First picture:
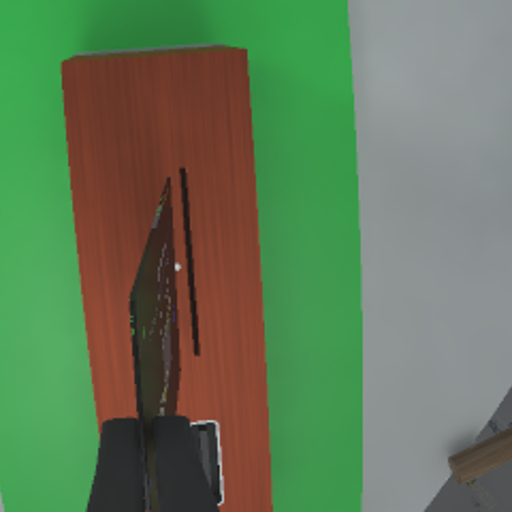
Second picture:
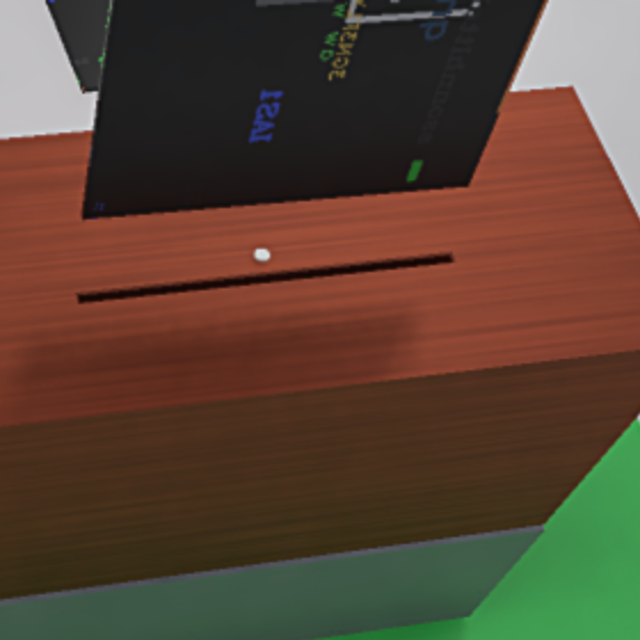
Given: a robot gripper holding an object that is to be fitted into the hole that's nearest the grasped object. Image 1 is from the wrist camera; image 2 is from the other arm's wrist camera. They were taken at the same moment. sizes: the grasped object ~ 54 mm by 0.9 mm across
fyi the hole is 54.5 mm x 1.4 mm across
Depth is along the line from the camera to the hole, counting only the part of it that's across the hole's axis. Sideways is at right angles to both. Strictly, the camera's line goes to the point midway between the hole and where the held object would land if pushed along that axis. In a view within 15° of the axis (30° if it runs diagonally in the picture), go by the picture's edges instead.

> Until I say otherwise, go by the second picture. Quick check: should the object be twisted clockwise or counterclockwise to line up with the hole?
counterclockwise
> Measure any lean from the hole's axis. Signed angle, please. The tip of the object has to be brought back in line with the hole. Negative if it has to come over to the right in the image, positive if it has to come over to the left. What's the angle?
4°
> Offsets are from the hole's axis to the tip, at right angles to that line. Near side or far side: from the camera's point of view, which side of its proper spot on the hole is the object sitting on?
Far side
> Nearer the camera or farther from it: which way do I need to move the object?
Nearer the camera.
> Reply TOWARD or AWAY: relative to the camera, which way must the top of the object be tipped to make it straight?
TOWARD
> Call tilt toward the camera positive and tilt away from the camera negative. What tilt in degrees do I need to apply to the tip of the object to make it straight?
-6°
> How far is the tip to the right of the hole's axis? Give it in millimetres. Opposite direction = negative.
-2.6
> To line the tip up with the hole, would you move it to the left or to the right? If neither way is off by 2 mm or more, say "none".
Right
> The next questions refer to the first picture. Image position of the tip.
(174, 277)
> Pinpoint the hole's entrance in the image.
(190, 265)
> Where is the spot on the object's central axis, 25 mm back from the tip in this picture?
(168, 313)
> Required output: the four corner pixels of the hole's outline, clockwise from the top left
(180, 171), (186, 171), (199, 352), (194, 352)
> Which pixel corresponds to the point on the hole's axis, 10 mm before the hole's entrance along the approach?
(193, 277)
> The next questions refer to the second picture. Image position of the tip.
(277, 202)
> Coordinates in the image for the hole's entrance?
(269, 277)
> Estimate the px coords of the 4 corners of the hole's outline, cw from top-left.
(83, 293), (444, 254), (448, 262), (86, 301)
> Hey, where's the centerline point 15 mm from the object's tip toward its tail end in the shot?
(305, 103)
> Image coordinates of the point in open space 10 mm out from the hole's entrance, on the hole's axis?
(289, 225)
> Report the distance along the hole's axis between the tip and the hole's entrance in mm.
9.1 mm
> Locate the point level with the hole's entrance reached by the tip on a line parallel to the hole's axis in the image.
(259, 249)
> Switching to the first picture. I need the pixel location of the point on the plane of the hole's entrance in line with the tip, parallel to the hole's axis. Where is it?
(172, 267)
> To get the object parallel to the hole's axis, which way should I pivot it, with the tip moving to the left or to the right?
Left
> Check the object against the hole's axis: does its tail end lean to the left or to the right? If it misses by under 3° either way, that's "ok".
Left
